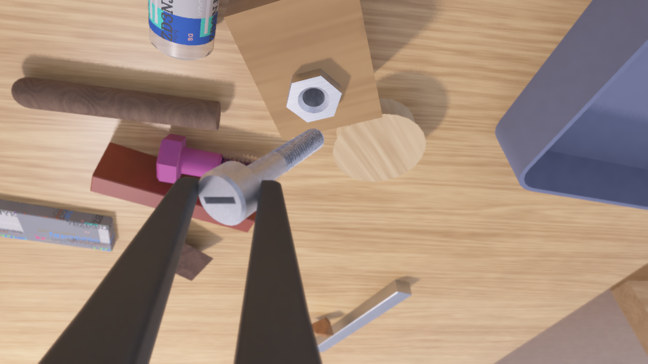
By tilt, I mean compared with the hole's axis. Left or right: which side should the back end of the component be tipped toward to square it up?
Right
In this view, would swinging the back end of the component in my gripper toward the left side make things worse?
Yes
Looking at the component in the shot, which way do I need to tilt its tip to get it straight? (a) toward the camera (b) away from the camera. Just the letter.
a
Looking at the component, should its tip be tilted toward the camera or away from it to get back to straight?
toward
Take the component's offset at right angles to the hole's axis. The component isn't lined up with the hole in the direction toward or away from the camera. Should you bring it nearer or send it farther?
Farther
